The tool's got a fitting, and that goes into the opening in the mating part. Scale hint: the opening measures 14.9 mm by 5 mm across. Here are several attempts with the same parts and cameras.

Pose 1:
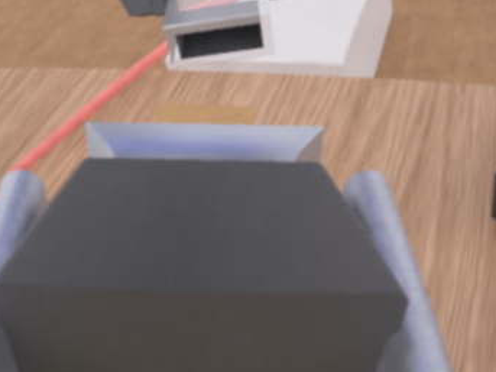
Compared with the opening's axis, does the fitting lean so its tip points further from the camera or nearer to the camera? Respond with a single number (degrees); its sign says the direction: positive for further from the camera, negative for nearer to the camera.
-0.3
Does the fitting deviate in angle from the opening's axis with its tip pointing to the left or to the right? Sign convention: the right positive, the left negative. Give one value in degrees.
-0.4
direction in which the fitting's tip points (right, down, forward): [0.03, -0.60, 0.80]

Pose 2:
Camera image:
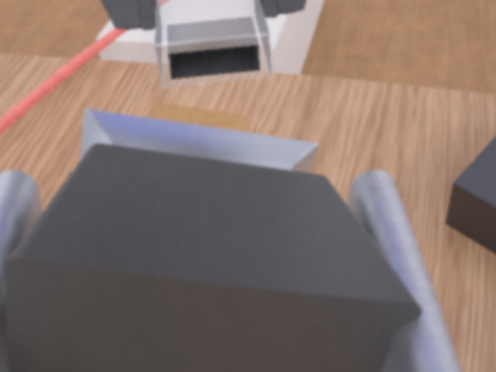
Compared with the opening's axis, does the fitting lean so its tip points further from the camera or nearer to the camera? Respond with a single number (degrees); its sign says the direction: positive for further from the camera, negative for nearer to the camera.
3.3
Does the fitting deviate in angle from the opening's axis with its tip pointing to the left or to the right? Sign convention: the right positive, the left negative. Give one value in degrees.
2.0
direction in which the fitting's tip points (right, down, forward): [0.00, -0.58, 0.82]
